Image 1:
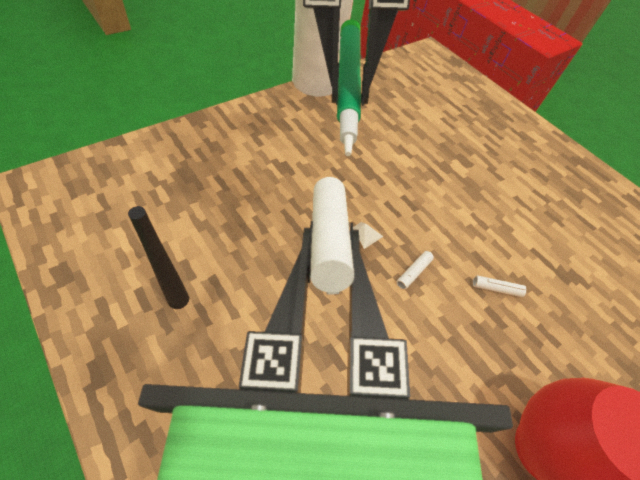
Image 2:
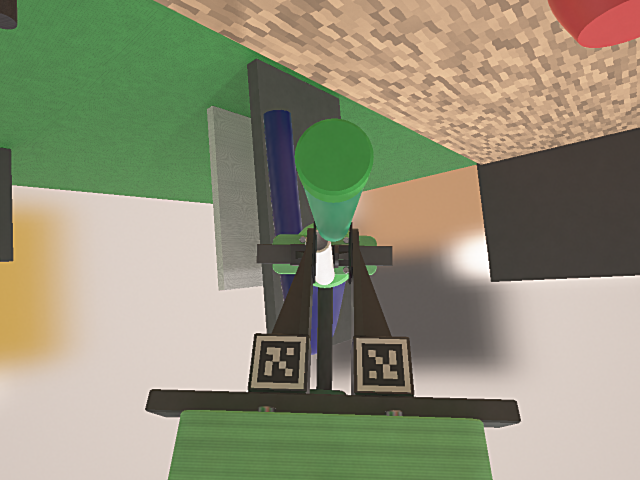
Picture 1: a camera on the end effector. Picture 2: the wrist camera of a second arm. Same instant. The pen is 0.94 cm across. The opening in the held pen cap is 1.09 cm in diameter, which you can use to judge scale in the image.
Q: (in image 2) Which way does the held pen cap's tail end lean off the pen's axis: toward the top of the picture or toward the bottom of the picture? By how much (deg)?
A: down, 19°

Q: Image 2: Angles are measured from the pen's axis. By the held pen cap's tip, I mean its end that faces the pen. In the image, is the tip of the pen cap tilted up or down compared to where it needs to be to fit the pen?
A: up

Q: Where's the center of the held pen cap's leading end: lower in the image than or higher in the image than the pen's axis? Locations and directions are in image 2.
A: lower

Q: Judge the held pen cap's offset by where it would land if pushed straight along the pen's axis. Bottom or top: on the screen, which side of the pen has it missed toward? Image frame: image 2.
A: bottom

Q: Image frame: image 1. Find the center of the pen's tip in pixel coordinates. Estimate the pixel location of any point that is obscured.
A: (348, 153)

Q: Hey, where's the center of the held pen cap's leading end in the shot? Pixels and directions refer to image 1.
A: (329, 191)

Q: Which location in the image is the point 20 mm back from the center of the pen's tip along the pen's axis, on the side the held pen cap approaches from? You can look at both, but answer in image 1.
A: (347, 184)

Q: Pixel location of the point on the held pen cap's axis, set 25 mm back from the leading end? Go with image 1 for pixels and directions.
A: (330, 222)

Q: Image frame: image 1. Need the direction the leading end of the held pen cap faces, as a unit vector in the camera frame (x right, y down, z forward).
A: [0.00, -0.59, 0.81]

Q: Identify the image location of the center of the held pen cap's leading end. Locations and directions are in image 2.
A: (317, 241)

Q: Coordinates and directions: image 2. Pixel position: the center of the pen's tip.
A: (332, 233)

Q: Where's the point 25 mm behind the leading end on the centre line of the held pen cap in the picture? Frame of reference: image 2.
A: (321, 258)

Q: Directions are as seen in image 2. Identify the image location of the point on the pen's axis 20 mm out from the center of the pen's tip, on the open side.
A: (332, 237)

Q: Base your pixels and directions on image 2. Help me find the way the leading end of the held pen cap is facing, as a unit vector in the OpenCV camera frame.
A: [-0.07, -0.41, -0.91]

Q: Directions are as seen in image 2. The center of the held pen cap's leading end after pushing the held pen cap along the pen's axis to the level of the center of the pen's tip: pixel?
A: (315, 236)

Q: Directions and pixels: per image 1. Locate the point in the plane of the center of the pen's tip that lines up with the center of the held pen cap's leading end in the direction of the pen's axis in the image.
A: (331, 150)
